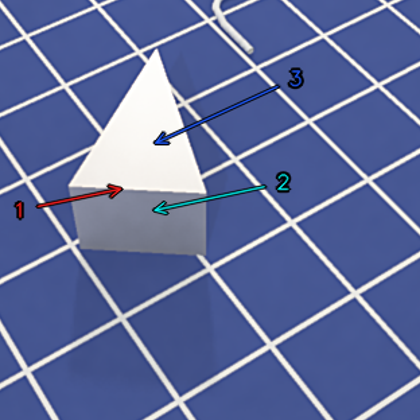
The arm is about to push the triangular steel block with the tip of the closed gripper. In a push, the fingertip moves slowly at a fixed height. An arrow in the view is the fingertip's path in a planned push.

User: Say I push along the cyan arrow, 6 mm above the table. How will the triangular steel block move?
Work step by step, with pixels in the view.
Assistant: The push goes from (264, 186) to (155, 210).
In the view, it goes mostly left.
The center of mass is at (146, 172). Projected to the push's height, it's at (148, 194).
The push's line passes below the center of mass.
Pushing left, below the center of mass, turns it clockwise.
Answer: It slides, and turns clockwise by about 40° (seen from above).
